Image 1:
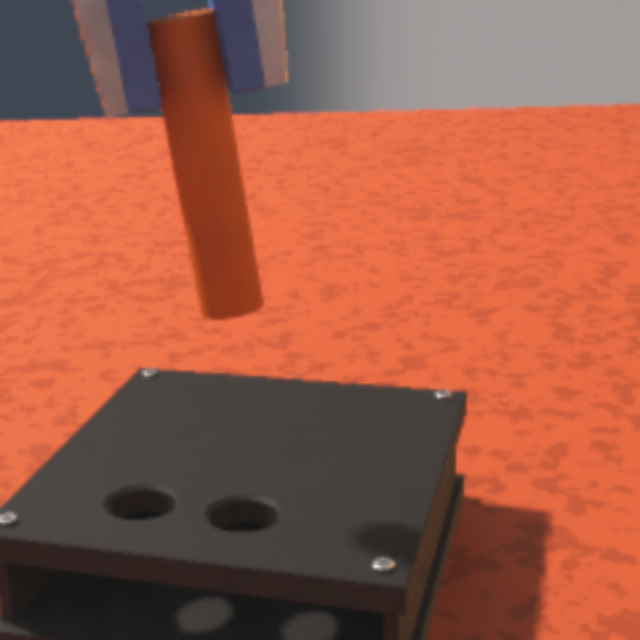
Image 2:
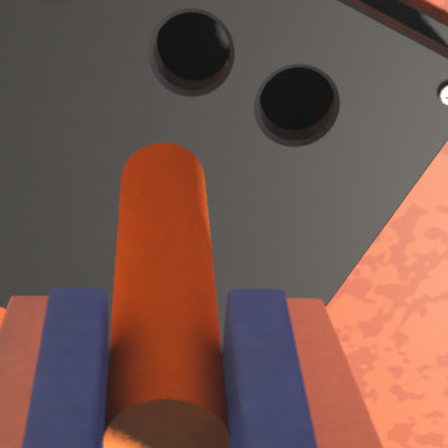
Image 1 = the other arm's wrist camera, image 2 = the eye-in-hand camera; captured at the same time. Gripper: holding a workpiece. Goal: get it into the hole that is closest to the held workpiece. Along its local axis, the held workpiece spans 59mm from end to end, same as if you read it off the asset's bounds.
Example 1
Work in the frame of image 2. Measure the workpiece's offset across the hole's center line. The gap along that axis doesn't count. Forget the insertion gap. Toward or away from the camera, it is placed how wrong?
Too far away from the camera
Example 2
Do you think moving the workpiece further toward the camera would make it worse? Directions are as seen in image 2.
No
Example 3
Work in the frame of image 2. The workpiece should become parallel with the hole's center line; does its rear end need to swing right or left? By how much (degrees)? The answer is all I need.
7° left
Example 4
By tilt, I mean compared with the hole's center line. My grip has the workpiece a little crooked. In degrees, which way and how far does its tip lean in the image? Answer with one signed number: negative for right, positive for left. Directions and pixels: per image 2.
7°
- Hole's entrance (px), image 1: (243, 513)
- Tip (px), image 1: (232, 307)
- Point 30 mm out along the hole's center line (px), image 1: (238, 383)
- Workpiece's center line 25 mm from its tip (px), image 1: (211, 190)
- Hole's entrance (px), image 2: (191, 53)
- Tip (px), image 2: (162, 182)
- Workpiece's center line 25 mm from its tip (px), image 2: (164, 267)
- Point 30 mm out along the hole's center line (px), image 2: (174, 112)
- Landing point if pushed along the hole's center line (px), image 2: (190, 81)
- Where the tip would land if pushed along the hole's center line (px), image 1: (240, 501)
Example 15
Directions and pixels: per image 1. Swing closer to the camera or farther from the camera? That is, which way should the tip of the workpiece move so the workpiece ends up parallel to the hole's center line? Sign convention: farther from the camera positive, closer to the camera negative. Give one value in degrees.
0
